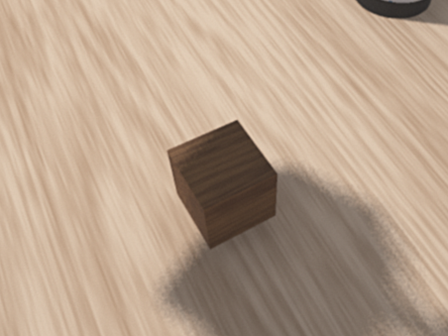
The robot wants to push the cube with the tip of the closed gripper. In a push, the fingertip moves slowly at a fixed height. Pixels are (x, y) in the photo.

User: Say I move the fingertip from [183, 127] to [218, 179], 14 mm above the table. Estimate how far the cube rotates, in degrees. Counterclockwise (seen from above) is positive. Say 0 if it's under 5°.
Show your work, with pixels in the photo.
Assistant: In the photo, it goes mostly down.
The center of mass is at [223, 184]. Projected to the push's height, it's at [224, 190].
The push's line passes through the center of mass.
Pushing down, through the center of mass, slides it with almost no turn.
Answer: 0
